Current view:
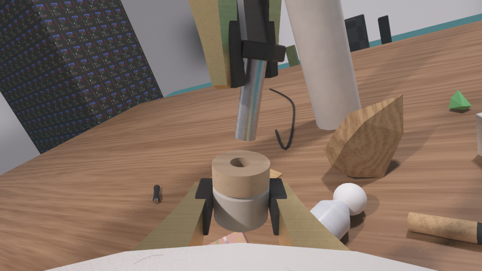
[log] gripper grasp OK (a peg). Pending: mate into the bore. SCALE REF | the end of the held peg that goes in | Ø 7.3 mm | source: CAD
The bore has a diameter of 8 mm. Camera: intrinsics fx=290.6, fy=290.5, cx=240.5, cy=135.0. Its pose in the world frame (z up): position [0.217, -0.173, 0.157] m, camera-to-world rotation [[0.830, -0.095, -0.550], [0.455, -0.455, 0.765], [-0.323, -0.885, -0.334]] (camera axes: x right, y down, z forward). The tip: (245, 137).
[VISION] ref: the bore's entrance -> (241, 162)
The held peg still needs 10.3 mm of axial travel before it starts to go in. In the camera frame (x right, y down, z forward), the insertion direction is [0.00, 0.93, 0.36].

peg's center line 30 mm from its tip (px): (257, 48)
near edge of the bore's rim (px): (240, 167)
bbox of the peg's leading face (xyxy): [234, 134, 255, 141]
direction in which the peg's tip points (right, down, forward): [-0.13, 0.95, 0.29]
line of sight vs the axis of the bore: 64°
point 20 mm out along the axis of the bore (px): (241, 109)
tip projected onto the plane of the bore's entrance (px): (244, 164)
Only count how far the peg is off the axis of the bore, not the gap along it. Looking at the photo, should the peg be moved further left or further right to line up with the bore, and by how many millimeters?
Further left, 1.4 mm
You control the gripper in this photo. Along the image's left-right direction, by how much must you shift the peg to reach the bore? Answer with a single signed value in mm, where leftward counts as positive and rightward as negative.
+1.4 mm
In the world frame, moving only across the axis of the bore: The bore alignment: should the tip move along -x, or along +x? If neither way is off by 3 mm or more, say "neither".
neither
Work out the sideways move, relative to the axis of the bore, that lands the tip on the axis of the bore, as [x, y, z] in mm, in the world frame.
[-2.0, 0.8, 0.5]
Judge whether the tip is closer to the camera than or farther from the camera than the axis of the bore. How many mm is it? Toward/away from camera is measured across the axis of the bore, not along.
closer, 1.6 mm
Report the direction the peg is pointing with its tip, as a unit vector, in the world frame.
[-0.35, -0.27, -0.90]
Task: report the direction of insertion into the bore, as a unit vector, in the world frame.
[-0.29, -0.15, -0.95]
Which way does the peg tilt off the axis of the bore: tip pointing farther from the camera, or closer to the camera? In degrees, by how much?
closer, 4°
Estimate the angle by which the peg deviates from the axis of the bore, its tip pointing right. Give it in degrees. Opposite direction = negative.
-7
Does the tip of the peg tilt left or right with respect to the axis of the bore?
left
